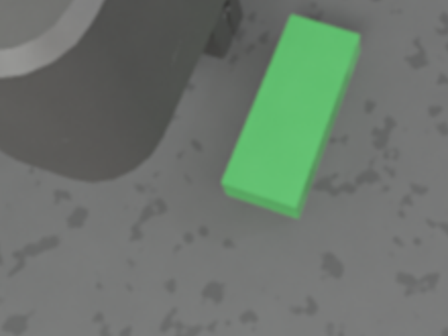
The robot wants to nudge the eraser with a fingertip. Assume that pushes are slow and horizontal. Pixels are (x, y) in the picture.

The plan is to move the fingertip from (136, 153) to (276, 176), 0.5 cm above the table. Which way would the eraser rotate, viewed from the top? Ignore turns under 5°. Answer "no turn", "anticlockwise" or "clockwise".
anticlockwise

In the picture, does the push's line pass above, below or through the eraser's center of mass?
Below it
